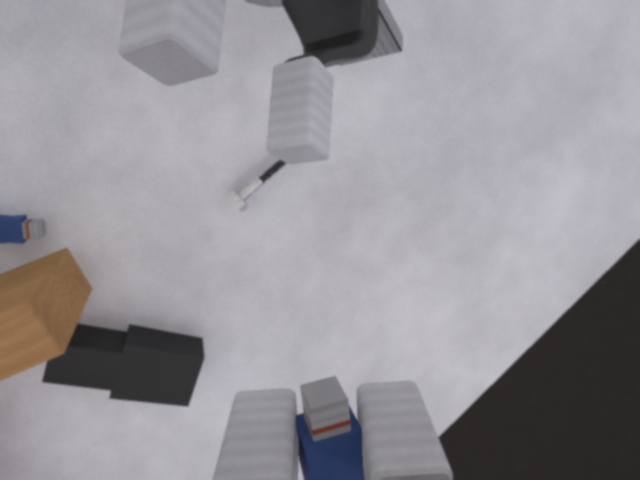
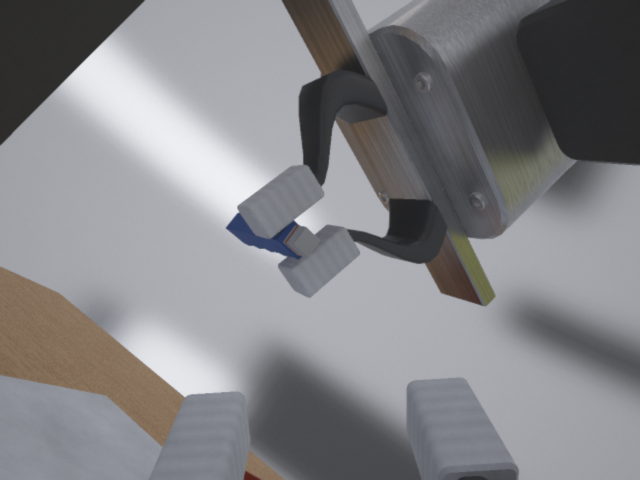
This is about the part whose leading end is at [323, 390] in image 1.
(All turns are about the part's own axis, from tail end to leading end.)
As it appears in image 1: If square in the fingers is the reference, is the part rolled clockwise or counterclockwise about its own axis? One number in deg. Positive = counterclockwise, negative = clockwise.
15

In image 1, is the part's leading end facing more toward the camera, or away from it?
toward

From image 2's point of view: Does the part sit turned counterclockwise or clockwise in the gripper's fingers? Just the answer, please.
counterclockwise

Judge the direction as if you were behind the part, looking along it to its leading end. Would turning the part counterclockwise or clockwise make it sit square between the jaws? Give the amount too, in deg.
counterclockwise, 15 degrees
